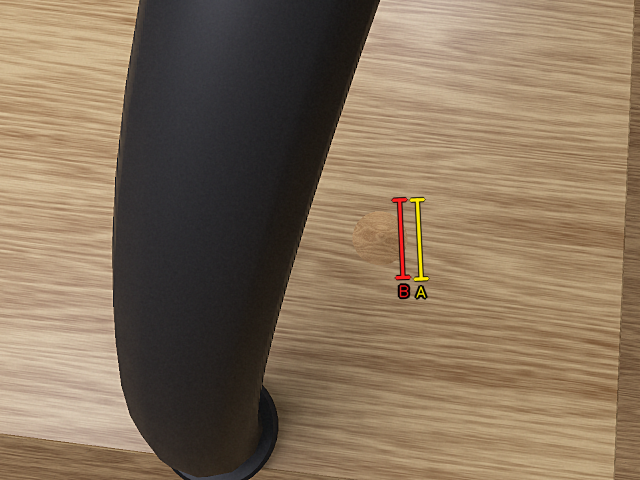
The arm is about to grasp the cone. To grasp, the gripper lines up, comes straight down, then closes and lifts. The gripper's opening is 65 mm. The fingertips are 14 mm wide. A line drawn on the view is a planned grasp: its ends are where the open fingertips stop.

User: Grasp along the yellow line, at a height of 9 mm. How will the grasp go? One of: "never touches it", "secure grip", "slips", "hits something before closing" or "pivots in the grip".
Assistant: never touches it

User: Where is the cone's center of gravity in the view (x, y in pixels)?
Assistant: [380, 237]
